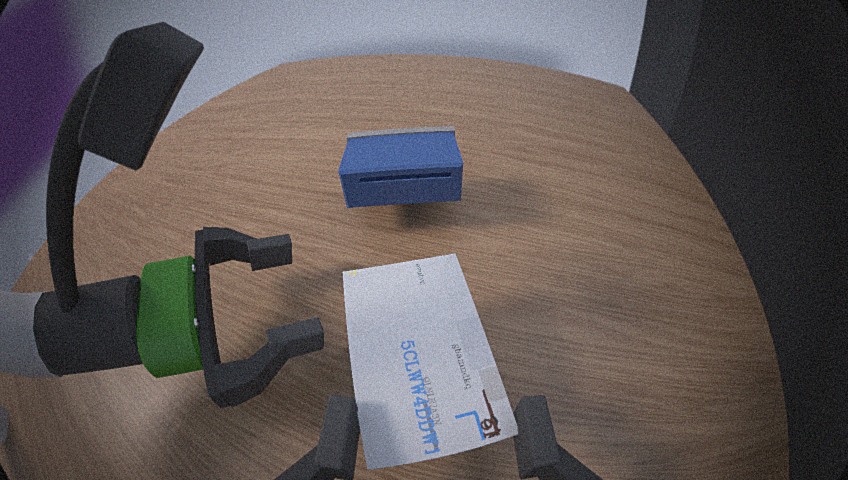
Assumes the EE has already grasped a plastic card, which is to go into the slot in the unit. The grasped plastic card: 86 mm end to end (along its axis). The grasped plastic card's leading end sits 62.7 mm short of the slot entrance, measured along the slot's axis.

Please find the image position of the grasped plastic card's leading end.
(399, 263)

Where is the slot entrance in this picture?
(405, 177)

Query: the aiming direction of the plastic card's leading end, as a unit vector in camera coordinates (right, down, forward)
[-0.22, -0.72, 0.66]

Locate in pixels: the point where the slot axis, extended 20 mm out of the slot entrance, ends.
(405, 197)

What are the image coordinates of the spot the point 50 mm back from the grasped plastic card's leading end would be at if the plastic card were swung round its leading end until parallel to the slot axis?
(401, 365)

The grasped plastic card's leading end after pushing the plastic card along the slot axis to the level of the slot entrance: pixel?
(399, 185)

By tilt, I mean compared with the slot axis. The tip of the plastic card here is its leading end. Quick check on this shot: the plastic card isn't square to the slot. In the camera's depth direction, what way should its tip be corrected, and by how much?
Away from the camera, 1.7°

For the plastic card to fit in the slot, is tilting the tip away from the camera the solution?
Yes

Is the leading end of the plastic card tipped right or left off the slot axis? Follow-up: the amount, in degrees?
Left, 9.3°

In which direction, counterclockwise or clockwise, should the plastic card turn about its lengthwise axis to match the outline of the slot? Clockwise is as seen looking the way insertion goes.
Counterclockwise

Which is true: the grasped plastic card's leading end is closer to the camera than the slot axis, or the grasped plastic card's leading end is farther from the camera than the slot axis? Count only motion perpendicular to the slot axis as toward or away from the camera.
Farther

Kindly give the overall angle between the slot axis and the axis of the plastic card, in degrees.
9.5°
